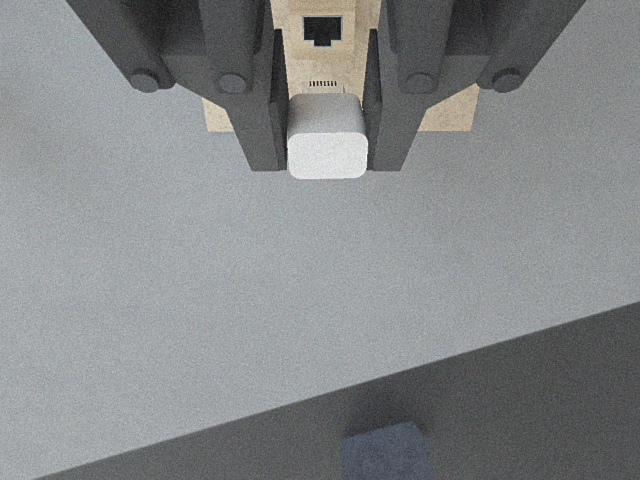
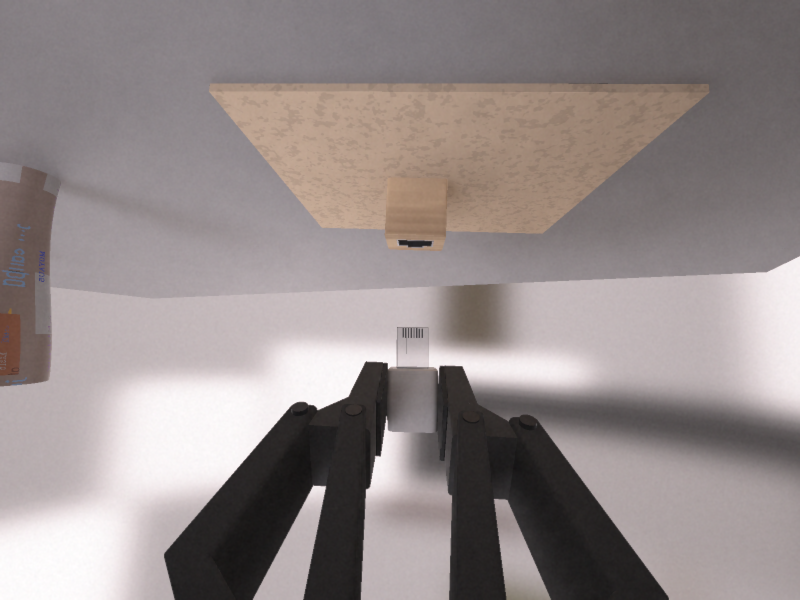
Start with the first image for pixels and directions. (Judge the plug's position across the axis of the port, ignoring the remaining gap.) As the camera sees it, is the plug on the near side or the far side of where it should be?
the far side

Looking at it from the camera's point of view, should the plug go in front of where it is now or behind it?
front

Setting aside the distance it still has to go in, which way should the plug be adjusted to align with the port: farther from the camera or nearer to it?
Nearer

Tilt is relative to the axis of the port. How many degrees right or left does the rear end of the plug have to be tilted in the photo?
2.1° left.
